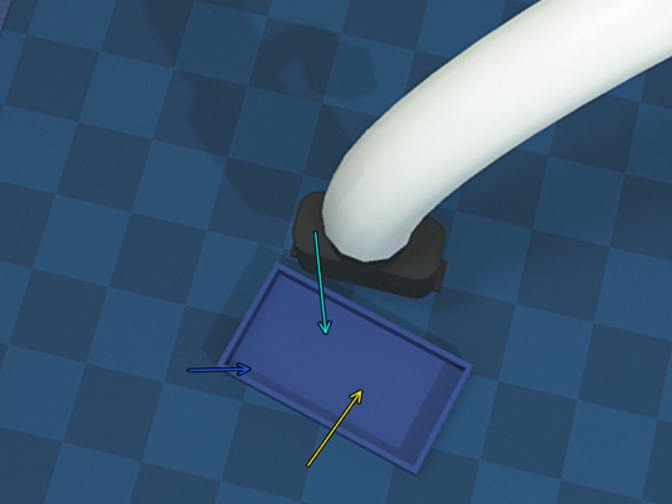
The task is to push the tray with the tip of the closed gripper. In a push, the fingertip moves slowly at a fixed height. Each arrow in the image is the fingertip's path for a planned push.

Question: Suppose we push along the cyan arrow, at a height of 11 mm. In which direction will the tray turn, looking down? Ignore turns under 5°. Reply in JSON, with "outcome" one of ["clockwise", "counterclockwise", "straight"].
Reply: {"outcome": "counterclockwise"}
